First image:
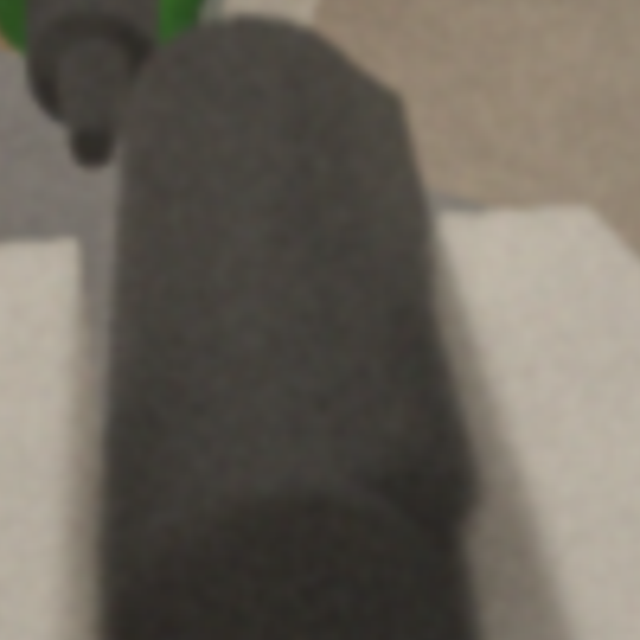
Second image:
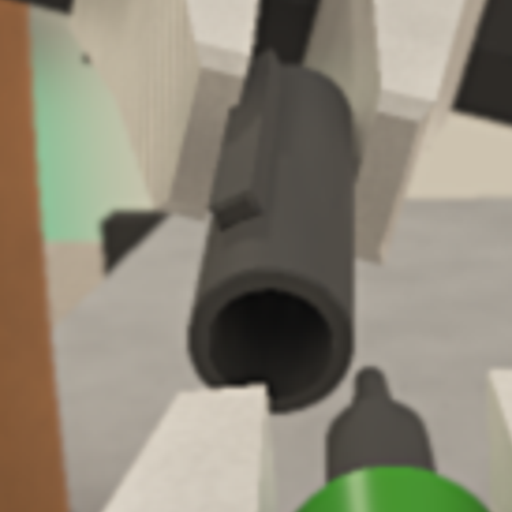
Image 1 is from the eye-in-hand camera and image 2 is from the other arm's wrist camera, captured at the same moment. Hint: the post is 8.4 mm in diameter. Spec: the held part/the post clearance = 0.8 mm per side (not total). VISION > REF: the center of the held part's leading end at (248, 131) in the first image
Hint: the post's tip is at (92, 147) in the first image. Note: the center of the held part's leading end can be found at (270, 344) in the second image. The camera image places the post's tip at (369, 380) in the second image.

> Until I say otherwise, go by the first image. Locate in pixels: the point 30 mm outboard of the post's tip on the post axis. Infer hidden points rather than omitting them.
(90, 452)
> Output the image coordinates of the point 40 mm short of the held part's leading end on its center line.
(276, 521)
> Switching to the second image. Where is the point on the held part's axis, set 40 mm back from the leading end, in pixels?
(289, 156)
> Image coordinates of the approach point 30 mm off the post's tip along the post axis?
(353, 238)
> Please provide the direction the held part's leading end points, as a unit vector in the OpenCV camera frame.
[-0.05, 0.43, -0.90]
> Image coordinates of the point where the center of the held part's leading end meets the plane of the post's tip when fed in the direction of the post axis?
(270, 348)
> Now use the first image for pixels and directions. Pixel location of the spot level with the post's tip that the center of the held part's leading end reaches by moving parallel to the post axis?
(248, 126)
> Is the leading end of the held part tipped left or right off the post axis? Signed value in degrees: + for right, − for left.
1
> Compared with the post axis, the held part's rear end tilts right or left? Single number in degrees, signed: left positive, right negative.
1
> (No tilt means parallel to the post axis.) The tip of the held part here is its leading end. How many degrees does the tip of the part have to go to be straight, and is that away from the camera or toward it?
4°, toward the camera
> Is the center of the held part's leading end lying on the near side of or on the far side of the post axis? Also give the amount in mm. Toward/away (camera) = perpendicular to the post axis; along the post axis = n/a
near side, 1 mm
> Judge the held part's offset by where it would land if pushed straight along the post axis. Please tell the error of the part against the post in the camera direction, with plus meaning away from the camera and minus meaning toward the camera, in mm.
-1 mm
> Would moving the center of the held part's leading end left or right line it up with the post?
left
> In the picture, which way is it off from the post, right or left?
right
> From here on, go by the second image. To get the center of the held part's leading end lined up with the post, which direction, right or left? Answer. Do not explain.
right
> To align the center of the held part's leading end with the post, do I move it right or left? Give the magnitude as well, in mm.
right, 8 mm
